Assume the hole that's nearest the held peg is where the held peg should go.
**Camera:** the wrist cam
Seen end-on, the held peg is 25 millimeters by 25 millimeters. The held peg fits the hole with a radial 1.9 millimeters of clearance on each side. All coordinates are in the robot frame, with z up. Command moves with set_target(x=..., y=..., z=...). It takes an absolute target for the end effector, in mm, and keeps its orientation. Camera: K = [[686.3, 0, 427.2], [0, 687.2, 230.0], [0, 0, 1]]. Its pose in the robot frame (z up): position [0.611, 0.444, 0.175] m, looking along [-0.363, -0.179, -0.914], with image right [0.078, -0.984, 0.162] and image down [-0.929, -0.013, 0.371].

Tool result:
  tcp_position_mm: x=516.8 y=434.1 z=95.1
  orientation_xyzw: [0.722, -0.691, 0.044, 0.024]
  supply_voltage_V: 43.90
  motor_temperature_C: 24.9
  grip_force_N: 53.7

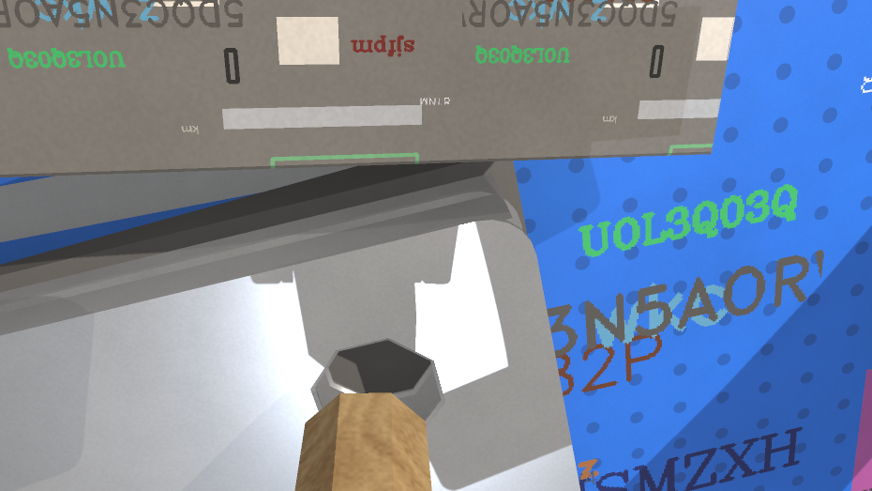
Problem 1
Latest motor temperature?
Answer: 24.9 C
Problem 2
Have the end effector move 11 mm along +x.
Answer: set_target(x=527.8, y=434.1, z=95.1)
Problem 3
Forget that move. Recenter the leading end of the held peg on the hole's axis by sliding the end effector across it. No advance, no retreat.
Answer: set_target(x=512.1, y=431.1, z=95.2)
